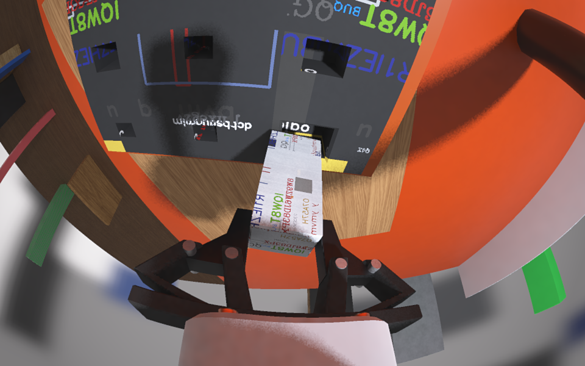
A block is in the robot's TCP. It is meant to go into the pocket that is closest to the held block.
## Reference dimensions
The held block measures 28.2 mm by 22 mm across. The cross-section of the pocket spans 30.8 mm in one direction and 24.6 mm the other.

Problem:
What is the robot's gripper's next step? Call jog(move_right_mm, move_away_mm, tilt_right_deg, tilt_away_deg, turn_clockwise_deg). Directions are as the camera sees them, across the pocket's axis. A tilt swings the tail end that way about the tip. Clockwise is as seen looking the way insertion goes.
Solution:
jog(8.0, -0.8, 4, 1, -4)

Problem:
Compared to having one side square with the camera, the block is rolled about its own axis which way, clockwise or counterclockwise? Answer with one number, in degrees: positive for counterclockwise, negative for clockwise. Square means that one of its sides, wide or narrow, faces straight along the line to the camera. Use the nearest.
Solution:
-7

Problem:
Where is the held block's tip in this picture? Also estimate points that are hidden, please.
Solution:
(292, 149)

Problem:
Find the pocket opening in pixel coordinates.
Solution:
(305, 143)

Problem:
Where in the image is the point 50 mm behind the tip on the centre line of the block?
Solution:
(284, 220)

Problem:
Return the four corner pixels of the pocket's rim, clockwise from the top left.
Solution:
(282, 123), (335, 130), (324, 160), (278, 155)

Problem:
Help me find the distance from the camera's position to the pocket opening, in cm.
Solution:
13.5 cm

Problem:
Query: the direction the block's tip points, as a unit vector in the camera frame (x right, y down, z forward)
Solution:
[0.07, -0.74, 0.67]

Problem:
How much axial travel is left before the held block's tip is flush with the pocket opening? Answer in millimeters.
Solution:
4.3 mm

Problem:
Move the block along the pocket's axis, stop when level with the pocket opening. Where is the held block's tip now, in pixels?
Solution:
(292, 144)
